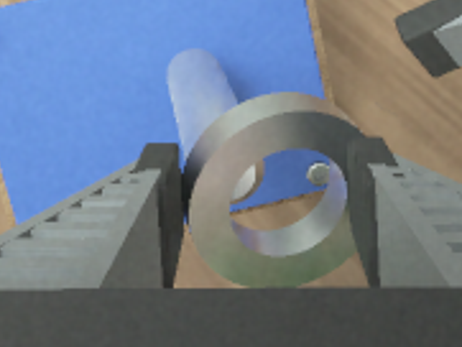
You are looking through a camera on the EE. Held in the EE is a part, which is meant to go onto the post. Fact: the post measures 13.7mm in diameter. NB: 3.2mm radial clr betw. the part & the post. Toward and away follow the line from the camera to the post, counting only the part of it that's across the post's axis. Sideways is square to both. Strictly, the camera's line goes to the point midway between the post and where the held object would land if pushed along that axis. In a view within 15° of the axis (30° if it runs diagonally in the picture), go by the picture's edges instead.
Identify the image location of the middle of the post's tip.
(228, 175)

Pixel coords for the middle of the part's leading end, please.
(274, 180)

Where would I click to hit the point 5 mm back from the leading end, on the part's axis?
(284, 196)

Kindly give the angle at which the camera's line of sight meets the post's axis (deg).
27°

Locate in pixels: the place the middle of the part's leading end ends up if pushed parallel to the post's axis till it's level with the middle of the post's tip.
(267, 165)

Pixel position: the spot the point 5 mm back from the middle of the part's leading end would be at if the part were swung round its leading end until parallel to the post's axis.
(281, 193)

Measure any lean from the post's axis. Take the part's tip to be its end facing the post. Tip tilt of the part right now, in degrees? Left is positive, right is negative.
+4°

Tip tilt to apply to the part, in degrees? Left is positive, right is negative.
-4°

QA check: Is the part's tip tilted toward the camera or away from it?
The tip is tilted 8° toward the camera.

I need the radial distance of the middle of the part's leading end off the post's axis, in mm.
7.2 mm
